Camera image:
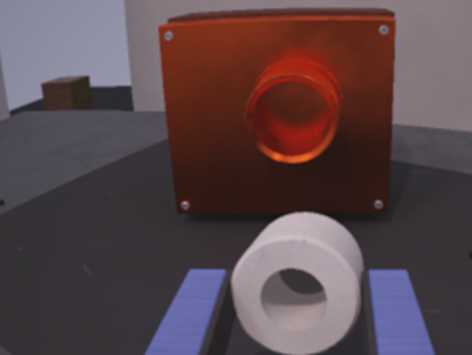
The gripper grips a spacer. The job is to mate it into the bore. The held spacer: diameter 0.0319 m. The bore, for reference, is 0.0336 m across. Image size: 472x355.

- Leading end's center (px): (306, 268)
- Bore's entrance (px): (291, 120)
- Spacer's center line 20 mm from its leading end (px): (295, 295)
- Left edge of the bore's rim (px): (252, 114)
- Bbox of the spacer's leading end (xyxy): [251, 213, 362, 319]
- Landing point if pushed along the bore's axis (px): (315, 163)
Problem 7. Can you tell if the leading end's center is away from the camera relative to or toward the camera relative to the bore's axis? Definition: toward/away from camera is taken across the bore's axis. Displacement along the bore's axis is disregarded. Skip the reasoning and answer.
Away
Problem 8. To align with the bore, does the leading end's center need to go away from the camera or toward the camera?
Toward
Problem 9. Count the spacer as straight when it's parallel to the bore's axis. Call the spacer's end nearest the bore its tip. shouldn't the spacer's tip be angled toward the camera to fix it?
yes
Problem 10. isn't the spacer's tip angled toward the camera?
no
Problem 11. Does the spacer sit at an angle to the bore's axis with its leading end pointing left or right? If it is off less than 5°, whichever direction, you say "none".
Right
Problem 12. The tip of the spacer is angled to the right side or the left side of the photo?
It is angled to the right side.
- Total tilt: 13°
